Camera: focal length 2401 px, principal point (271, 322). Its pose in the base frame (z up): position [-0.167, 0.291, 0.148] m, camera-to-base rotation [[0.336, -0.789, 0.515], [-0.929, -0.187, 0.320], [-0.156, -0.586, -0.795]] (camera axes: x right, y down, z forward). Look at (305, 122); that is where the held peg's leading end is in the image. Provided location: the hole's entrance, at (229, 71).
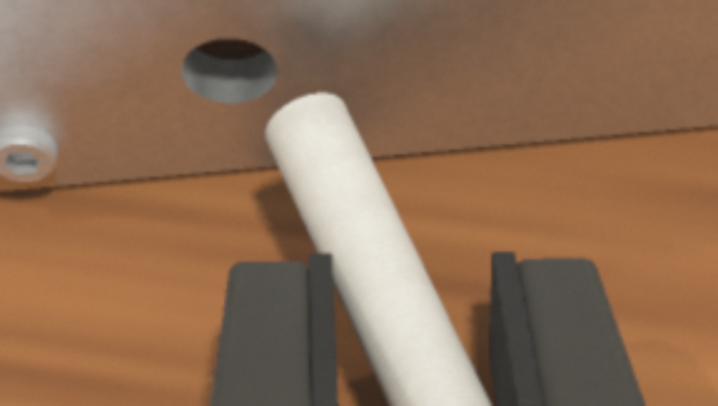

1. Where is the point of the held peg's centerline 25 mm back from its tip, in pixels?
(431, 388)
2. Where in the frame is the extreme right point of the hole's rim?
(277, 72)
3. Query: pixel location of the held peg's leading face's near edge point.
(307, 95)
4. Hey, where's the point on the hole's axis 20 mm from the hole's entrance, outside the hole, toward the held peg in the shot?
(223, 276)
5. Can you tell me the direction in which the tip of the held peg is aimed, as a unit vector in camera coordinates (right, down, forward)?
[-0.35, -0.80, 0.49]
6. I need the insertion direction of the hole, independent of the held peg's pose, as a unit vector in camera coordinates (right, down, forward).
[0.01, -0.81, 0.59]
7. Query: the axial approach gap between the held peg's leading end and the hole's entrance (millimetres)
5.1 mm
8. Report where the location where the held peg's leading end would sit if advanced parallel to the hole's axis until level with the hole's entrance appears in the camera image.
(305, 71)
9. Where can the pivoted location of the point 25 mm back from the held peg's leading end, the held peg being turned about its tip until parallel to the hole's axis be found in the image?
(303, 393)
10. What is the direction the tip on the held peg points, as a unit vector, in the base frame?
[0.76, 0.63, 0.13]
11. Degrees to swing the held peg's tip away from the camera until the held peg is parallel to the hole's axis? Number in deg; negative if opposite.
4
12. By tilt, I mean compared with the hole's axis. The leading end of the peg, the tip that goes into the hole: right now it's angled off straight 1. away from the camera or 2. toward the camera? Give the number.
2
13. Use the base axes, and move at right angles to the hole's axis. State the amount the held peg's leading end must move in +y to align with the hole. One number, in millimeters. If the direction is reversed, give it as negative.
5.5
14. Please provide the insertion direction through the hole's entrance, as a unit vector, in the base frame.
[0.94, 0.33, 0.00]
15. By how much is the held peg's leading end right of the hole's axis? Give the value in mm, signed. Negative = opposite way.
5.9
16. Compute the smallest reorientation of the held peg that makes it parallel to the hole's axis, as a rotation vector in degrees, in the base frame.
[-2, 7, -20]
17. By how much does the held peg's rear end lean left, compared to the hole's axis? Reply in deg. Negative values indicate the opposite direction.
-21
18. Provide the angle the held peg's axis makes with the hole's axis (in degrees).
22°
